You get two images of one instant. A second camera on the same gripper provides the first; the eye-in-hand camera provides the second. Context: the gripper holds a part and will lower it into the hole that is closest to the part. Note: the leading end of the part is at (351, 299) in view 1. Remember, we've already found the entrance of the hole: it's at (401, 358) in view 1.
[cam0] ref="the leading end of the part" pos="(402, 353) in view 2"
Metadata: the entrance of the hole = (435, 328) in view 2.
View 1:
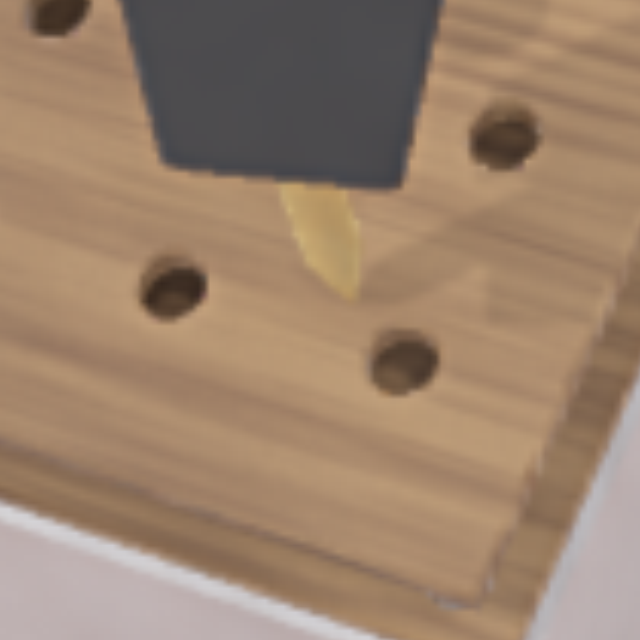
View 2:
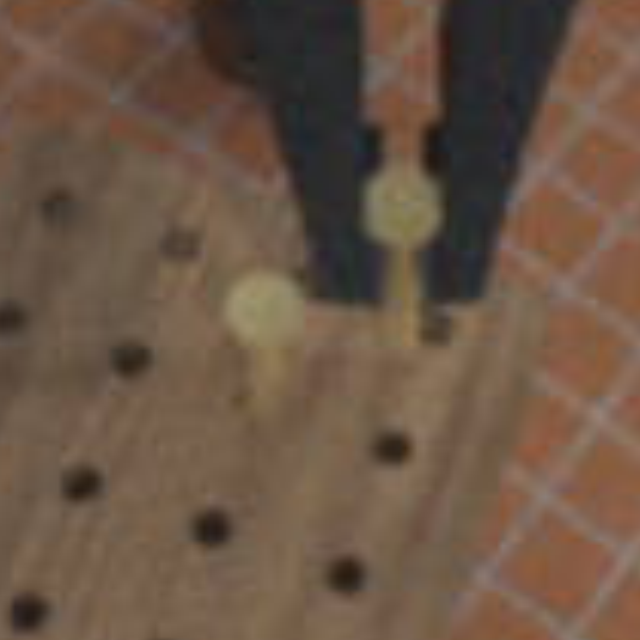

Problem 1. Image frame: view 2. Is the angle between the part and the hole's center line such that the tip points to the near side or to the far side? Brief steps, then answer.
Tip at (402, 353)
30 mm back along its center line: (402, 248)
If it were straight, that would be at (435, 239)
The difference has a component of 17.8 px to the near side
At about 8.55 px/mm, that's 17.8 / 8.55 = 2.1 mm
Its back end leans asin(2.1 / 30) = 4° that way, so its tip points to the far side
=> far side
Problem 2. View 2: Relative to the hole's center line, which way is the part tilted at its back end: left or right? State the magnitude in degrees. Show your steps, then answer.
Tip at (402, 353)
30 mm back along its center line: (402, 248)
If it were straight, that would be at (435, 239)
The difference has a component of 29.0 px left
At about 9.86 px/mm, that's 29.0 / 9.86 = 2.9 mm
Its back end leans asin(2.9 / 30) = 6° that way, so its tip points right
=> 6 degrees left
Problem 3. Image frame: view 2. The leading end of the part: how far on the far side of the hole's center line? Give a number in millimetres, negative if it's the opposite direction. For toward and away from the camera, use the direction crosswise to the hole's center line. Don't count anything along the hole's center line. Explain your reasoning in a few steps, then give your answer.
View 2: tip at (402, 353), hole at (435, 328)
View 1: tip at (351, 299), hole at (401, 358)
Let g be the gap along the axis, d the offset away from view 2's camera, and s the offset to the right in view 2
s ≈ -3.0 mm
In view 2 it looks -4.1 mm out along the axis: 0.43 g + 0.9 d + 0.02 s = -4.1
In view 1 it looks 4.6 mm out along the axis: 0.46 g - 0.56 d - 0.69 s = 4.6
Solving: g = 0.0 mm, d = -4.5 mm
=> -4.5
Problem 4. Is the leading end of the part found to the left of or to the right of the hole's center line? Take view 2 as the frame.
left
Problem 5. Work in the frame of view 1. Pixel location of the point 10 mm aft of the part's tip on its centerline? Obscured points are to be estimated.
(317, 205)
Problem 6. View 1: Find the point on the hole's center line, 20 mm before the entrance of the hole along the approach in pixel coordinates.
(343, 200)
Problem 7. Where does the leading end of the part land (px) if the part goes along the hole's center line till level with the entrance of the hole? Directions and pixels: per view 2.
(402, 353)
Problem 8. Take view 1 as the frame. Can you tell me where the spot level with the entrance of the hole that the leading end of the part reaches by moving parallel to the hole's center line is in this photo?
(352, 300)
